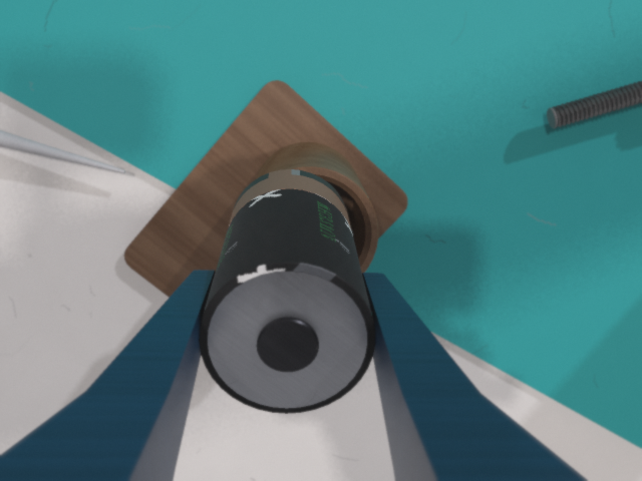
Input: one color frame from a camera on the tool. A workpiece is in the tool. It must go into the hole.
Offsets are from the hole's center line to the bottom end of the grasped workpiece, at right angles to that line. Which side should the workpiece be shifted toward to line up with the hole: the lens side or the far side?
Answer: the far side

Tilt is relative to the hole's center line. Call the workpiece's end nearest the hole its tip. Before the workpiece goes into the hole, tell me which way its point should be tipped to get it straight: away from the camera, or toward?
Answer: Away

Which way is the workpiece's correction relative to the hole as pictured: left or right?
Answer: Right
